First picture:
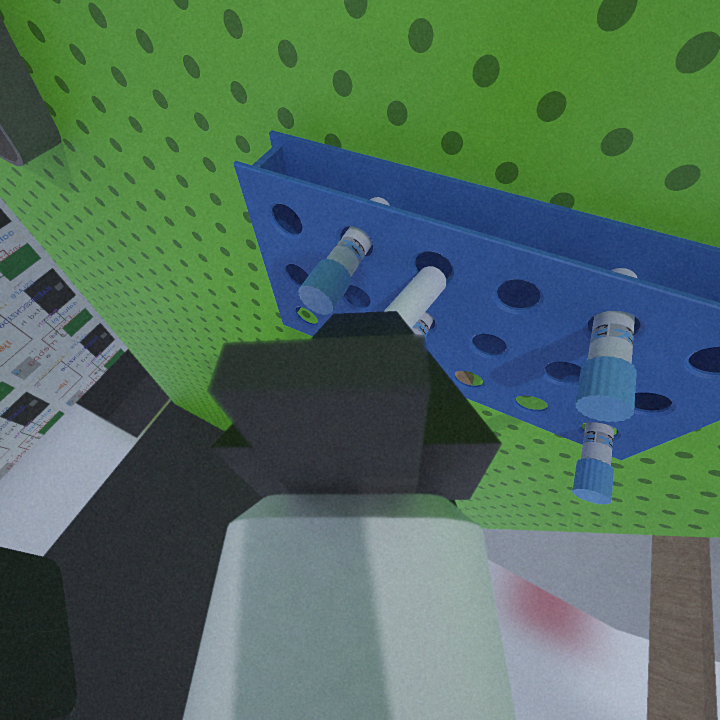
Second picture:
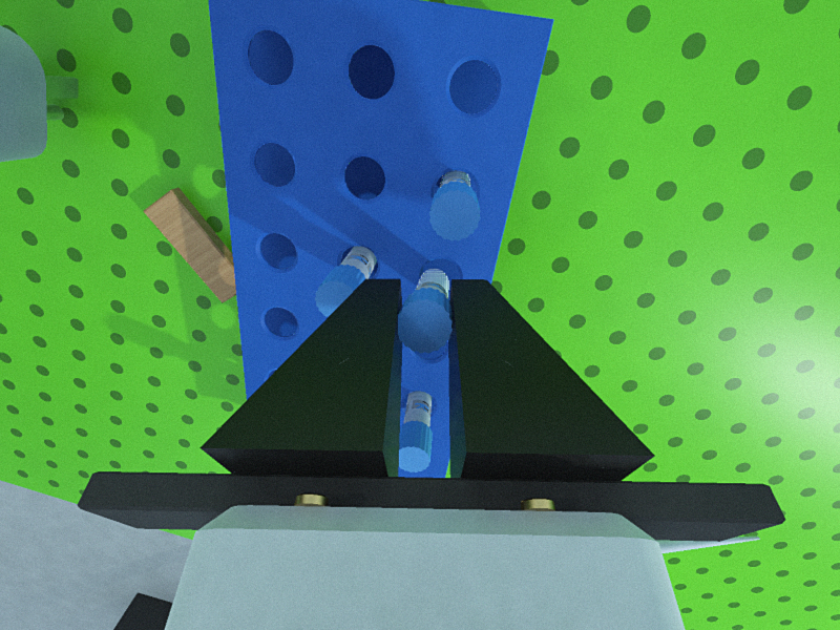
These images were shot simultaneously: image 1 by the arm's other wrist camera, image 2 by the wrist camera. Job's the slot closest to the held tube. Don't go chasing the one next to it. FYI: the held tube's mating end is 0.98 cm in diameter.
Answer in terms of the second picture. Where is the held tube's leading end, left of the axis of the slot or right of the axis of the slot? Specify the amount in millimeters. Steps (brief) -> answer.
Tip at [434, 282], slot at [440, 277]
Gap along the axis ≈ 1.1 mm
Pushed straight in, it lands at [434, 281]
Its miss has a component of 6.0 px left
Scale that way ≈ 2.99 px/mm
Offset = 6.0 / 2.99 = 2.0 mm
Answer: 2.0 mm left
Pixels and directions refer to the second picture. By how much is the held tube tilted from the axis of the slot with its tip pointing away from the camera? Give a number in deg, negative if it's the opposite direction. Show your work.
Tip at [434, 282]
30 mm back along its center line: [429, 304]
If it were straight, that would be at [428, 326]
The difference has a component of 21.0 px closer to the camera
At about 3.32 px/mm, that's 21.0 / 3.32 = 6.3 mm
Its tail end leans asin(6.3 / 30) = 12° that way, so its tip points farther from the camera
Answer: 12
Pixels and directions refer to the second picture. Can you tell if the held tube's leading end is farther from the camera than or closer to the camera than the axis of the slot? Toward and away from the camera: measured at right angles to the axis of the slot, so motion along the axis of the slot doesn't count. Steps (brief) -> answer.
The second picture: tip at [434, 282], slot at [440, 277]
The first picture: tip at [434, 277], slot at [431, 269]
Let g be the gap along the axis, d the offset away from the second picture's camera, and s the offset to the right in the second picture
s ≈ -2.0 mm
In the second picture it looks 1.8 mm out along the axis: 0.38 g + 0.92 d + 0.02 s = 1.8
In the first picture it looks 1.9 mm out along the axis: 0.69 g - 0.16 d - 0.7 s = 1.9
Solving: g = 1.1 mm, d = 1.6 mm
Answer: farther
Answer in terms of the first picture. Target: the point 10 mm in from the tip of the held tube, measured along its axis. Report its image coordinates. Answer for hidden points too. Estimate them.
[417, 296]
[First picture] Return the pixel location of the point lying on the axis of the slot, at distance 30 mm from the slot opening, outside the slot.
[397, 338]
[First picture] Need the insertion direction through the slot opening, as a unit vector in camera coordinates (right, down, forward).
[0.43, -0.78, 0.47]
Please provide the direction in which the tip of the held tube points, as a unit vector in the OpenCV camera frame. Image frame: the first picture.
[0.61, -0.69, 0.39]
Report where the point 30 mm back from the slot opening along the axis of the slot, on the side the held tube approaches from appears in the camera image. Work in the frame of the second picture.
[436, 320]
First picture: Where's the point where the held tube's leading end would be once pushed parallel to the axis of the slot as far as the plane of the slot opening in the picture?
[435, 275]
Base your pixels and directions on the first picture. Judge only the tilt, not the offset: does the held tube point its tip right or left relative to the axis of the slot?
right
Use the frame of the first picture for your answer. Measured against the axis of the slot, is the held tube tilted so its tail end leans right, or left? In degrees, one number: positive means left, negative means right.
12
